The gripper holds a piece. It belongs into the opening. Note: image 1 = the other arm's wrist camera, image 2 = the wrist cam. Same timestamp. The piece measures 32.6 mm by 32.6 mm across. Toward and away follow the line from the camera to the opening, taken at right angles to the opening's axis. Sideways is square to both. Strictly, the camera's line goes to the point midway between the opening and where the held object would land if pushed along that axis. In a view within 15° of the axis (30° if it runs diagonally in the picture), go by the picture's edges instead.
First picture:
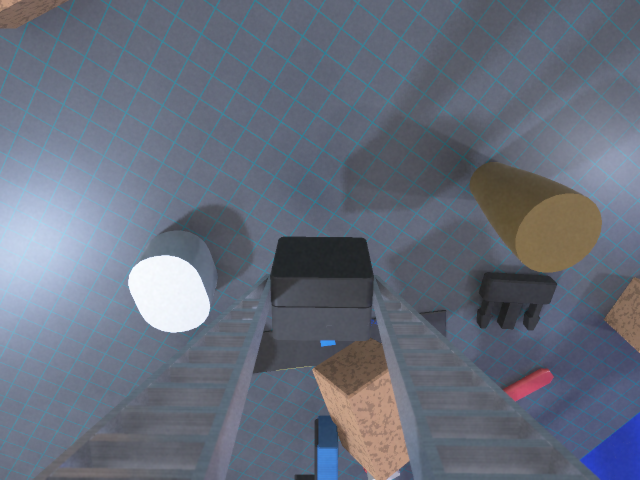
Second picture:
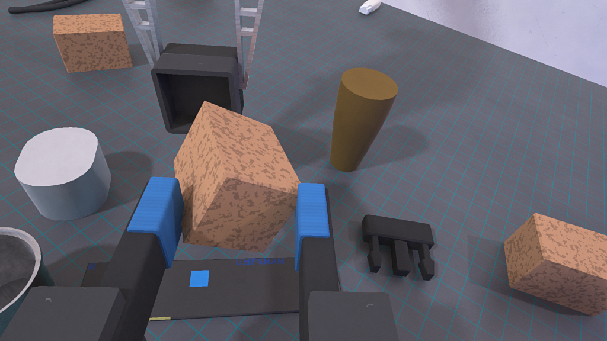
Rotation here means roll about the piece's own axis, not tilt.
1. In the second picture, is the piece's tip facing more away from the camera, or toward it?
away
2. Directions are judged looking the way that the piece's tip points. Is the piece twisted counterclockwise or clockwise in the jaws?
clockwise
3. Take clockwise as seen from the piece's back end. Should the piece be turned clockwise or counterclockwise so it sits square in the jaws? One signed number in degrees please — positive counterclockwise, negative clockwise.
30
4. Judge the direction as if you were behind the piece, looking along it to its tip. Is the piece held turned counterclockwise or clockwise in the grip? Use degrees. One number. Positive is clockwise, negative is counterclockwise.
30
